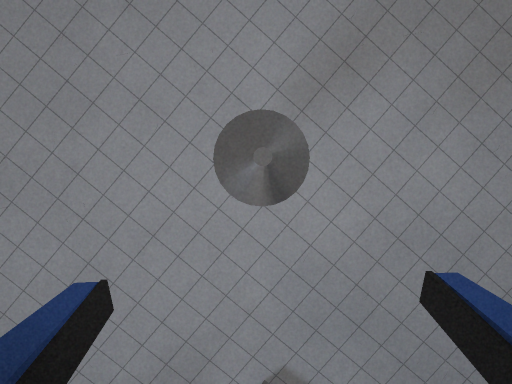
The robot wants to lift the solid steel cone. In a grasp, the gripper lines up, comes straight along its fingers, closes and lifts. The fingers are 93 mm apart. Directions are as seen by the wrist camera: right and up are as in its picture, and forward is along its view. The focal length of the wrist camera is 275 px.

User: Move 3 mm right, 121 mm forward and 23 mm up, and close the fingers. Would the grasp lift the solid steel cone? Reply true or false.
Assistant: false

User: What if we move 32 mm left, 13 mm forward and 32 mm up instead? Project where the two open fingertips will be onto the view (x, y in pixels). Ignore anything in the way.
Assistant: (38, 185) and (308, 180)

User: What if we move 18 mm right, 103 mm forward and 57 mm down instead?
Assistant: (218, 322) and (356, 318)
